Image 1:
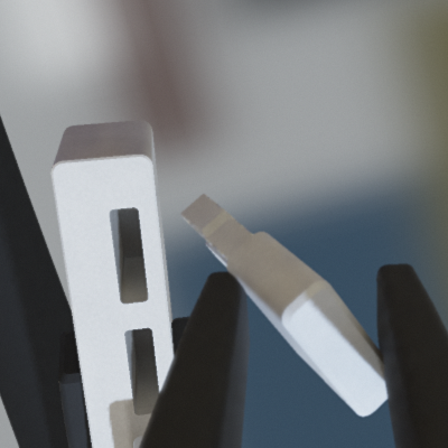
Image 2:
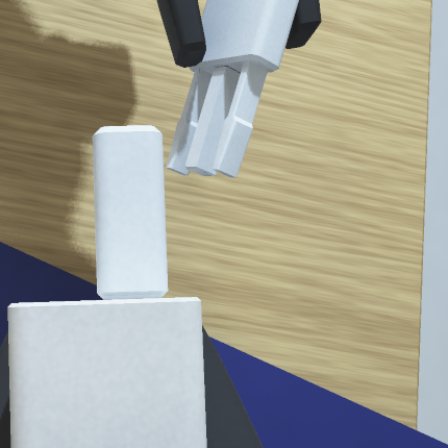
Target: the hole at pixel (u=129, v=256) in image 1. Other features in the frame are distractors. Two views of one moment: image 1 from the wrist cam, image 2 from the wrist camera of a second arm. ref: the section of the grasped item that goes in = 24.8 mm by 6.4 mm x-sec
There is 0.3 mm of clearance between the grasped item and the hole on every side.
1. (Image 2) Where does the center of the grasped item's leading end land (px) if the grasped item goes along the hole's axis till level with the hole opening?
(204, 299)
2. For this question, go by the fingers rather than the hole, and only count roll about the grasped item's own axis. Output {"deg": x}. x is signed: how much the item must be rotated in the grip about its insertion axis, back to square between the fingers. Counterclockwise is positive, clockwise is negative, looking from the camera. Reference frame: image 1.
{"deg": -31}
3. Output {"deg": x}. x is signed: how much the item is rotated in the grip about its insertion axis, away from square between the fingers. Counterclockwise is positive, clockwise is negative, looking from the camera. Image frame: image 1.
{"deg": 31}
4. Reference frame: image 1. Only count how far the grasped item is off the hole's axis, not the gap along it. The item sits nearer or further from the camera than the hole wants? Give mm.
Nearer, 17 mm.
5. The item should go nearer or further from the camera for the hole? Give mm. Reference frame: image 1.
Further, 17 mm.
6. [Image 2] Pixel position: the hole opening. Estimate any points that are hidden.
(121, 302)
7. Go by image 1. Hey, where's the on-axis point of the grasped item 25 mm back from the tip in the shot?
(276, 289)
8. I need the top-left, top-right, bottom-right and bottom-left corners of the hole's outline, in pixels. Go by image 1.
(108, 209), (138, 206), (149, 301), (120, 304)
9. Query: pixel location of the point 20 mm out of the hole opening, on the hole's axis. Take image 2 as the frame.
(118, 214)
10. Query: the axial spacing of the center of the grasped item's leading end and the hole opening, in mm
32
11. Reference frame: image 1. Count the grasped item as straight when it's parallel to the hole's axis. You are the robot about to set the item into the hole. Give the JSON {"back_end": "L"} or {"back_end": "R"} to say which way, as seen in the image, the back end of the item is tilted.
{"back_end": "R"}
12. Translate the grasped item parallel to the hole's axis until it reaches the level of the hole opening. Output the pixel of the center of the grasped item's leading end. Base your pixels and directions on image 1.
(212, 186)
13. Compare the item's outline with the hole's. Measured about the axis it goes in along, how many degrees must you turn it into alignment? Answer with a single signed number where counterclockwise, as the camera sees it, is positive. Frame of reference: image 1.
-31 degrees
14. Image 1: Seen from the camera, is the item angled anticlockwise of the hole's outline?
Yes
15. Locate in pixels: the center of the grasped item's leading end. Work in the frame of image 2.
(199, 172)
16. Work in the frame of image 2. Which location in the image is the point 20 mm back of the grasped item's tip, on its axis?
(222, 97)
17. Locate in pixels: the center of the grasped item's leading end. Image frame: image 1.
(222, 239)
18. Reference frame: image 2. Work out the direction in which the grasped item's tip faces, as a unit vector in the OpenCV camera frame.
[-0.29, 0.96, -0.06]
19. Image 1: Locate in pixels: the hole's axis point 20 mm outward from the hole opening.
(127, 294)
